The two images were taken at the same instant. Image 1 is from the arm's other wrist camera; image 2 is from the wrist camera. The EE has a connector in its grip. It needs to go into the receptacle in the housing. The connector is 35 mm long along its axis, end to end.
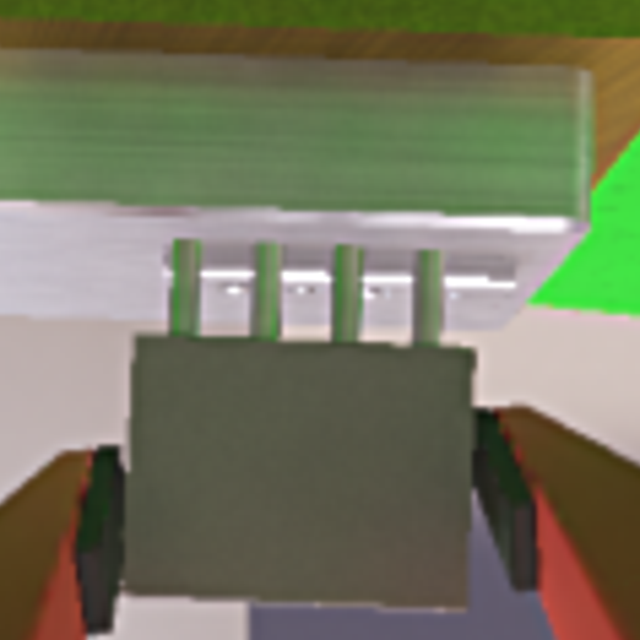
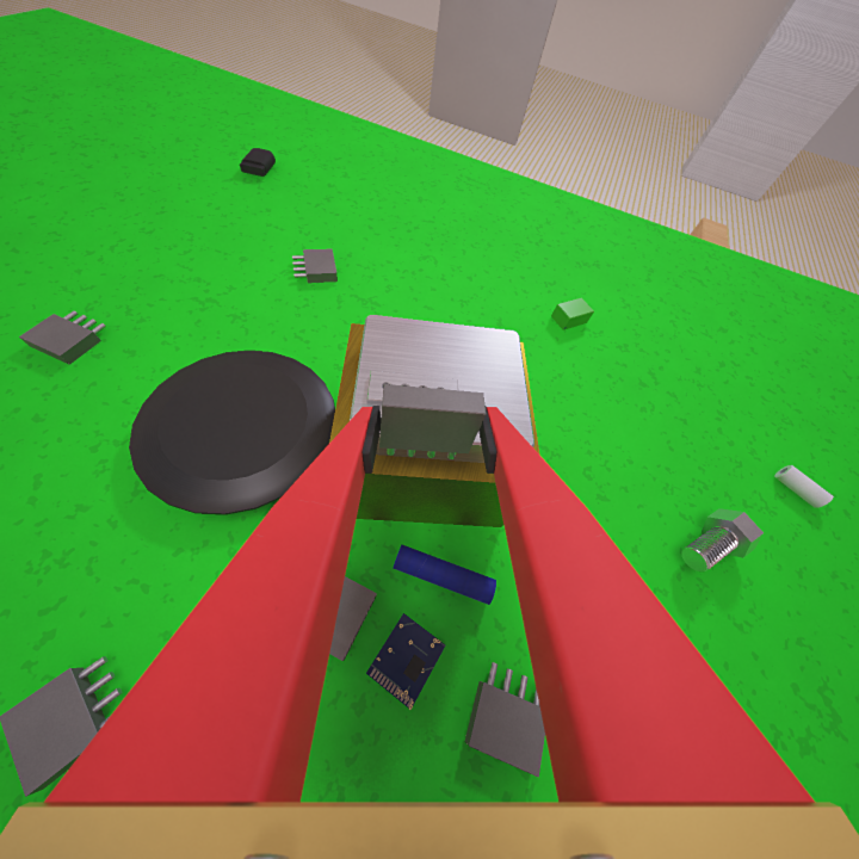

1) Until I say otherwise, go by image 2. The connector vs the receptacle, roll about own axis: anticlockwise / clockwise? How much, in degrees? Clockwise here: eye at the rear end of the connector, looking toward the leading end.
anticlockwise, 1°
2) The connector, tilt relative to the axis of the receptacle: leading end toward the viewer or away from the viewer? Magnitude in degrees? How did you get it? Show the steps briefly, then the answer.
Leading end at [421, 453]
30 mm back along its center line: [432, 408]
If it were straight, that would be at [431, 412]
The difference has a component of 4.6 px away from the viewer
At about 2.51 px/mm, that's 4.6 / 2.51 = 1.8 mm
Its rear end leans asin(1.8 / 30) = 3° that way, so its leading end points toward the viewer
=> toward, 3°
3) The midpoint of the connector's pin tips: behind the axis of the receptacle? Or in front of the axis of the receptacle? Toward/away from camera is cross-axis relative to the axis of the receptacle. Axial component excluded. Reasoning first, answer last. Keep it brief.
Image 2: leading end at [421, 453], receptacle at [414, 388]
Image 1: leading end at [308, 245], receptacle at [337, 291]
Let g be the gap along the axis, d the offset away from image 2's camera, and s the offset to the right in image 2
s ≈ 8.1 mm
In image 2 it looks -24.9 mm out along the axis: 0.61 g + 0.79 d - 0.03 s = -24.9
In image 1 it looks -4.5 mm out along the axis: 0.98 g + 0.17 d - 0.03 s = -4.5
Solving: g = 1.2 mm, d = -32.2 mm
=> in front
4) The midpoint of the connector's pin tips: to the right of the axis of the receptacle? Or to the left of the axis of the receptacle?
right
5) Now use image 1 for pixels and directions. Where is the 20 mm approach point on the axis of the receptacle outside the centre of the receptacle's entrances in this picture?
[332, 460]
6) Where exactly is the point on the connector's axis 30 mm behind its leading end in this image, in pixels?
[296, 550]
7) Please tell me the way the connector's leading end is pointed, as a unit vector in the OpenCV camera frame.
[0.04, -1.00, 0.07]
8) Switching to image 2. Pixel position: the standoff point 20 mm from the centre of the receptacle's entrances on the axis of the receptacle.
[419, 358]
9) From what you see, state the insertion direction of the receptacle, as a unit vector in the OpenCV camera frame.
[-0.13, 0.51, 0.85]
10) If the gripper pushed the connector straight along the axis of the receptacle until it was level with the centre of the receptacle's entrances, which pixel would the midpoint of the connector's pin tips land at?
[420, 455]
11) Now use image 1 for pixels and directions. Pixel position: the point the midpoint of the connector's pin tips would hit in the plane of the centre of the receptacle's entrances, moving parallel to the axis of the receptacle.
[309, 232]
